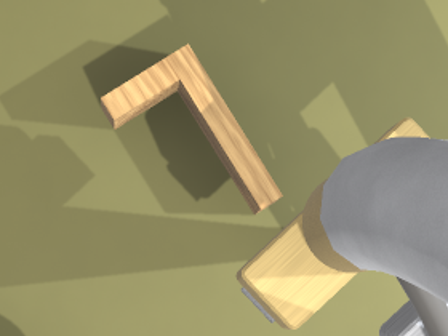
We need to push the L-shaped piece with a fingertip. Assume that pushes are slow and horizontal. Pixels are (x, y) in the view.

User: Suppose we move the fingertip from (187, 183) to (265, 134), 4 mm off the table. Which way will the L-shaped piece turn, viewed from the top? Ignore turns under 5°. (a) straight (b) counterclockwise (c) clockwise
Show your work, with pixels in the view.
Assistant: In the view, it goes mostly right.
The center of mass is at (197, 120). Projected to the push's height, it's at (195, 124).
The push's line passes below the center of mass.
Pushing right, below the center of mass, turns it counterclockwise.
Answer: b
